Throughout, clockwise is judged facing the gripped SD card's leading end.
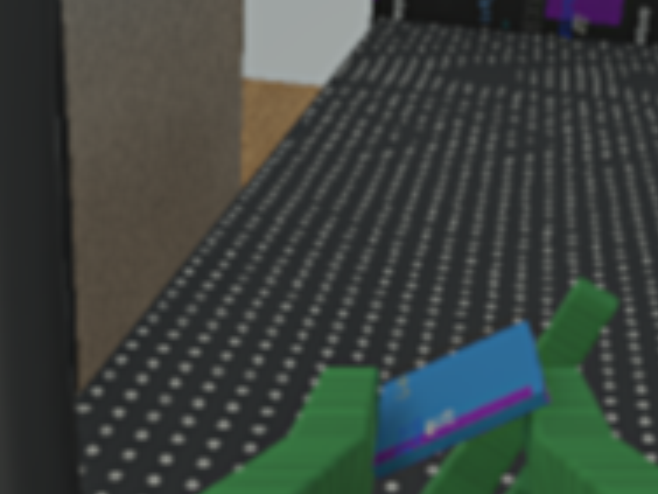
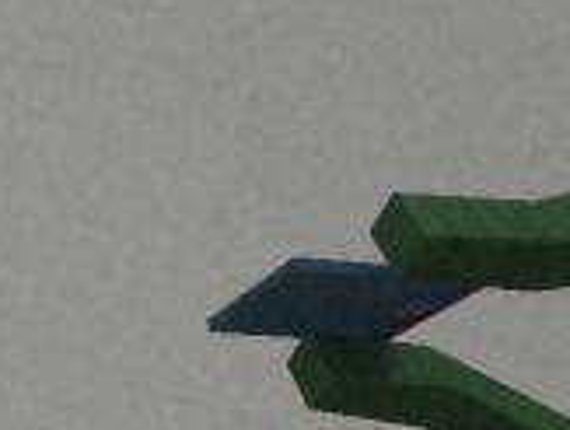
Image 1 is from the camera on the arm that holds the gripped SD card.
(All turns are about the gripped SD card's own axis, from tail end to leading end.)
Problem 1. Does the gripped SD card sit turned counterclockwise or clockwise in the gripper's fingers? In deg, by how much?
25° clockwise

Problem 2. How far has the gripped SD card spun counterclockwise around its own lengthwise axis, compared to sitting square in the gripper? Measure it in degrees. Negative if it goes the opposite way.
-25

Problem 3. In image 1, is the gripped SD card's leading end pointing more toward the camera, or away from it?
Away
